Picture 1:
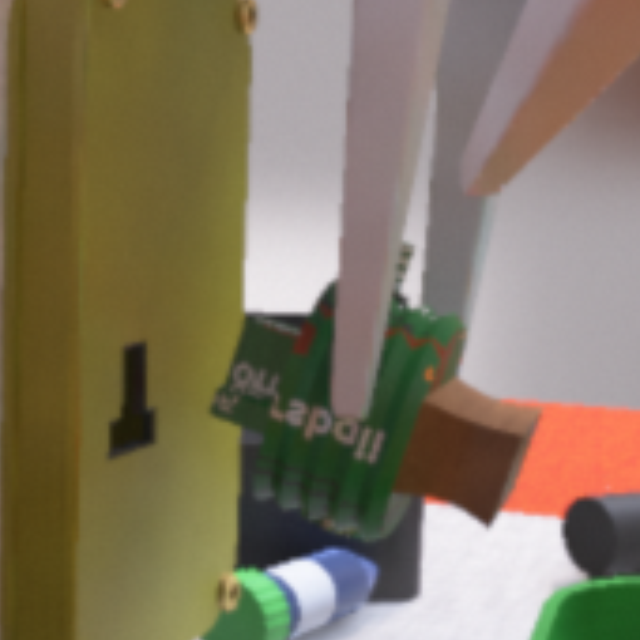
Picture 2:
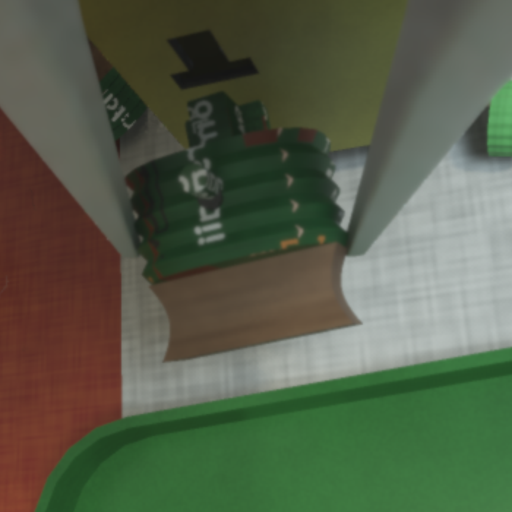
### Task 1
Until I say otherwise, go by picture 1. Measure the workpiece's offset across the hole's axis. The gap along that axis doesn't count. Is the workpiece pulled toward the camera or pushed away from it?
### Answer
pushed
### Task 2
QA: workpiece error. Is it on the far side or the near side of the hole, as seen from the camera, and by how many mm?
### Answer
Far side, 3.6 mm
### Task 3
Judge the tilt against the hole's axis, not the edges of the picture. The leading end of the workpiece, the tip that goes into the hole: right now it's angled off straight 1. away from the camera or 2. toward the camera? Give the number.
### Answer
2
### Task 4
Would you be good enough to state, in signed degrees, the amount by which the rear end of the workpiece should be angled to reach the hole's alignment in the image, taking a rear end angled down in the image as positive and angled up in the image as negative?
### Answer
-14.7°
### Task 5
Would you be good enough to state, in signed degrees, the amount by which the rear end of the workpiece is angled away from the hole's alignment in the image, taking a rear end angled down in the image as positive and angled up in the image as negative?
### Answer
+14.7°
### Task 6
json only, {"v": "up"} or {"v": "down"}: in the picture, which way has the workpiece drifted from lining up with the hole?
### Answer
{"v": "up"}
